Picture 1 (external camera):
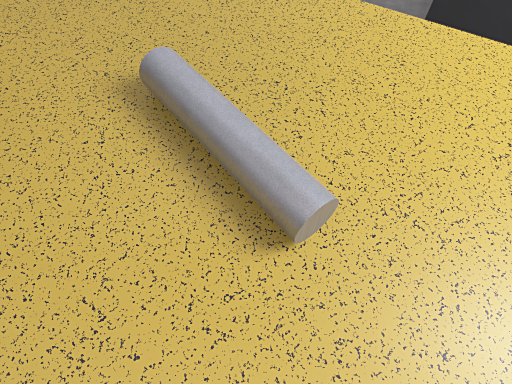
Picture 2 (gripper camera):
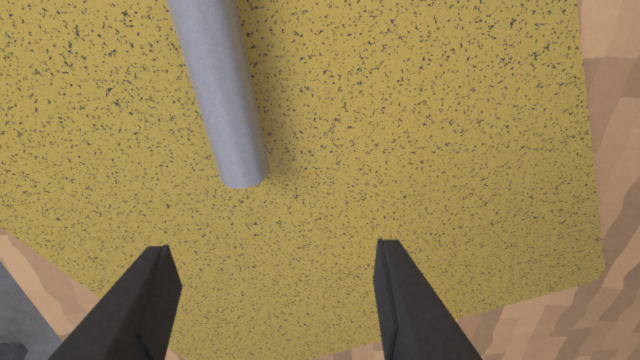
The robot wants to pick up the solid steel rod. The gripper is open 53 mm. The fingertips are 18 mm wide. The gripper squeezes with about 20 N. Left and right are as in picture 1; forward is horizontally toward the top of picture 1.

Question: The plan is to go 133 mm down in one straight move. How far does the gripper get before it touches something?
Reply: About 111 mm
